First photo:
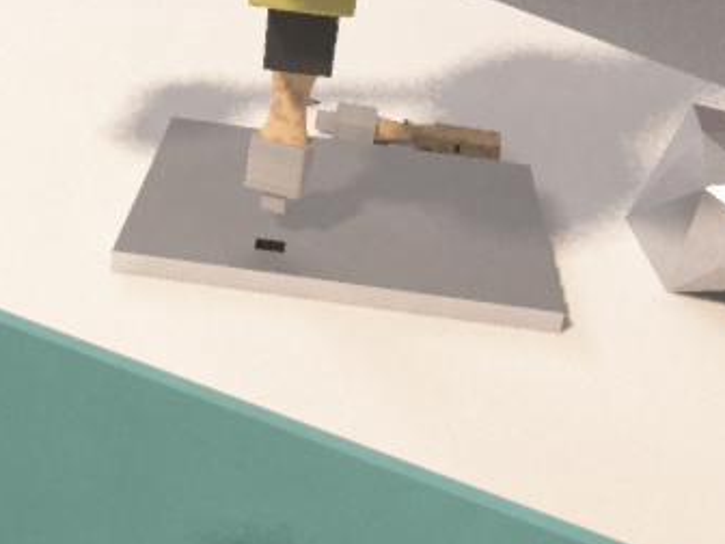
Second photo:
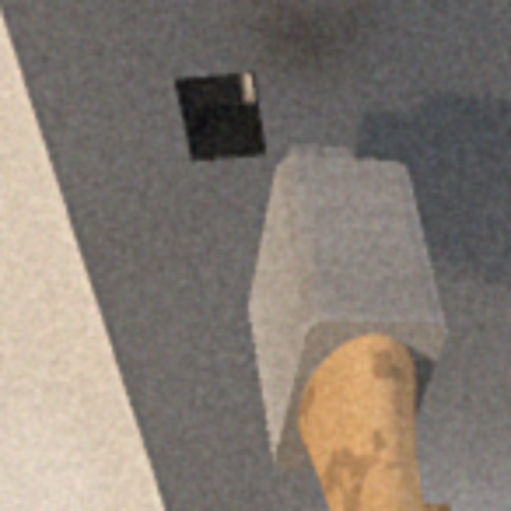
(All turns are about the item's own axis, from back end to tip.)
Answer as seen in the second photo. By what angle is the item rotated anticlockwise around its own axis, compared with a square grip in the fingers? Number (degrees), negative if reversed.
-15
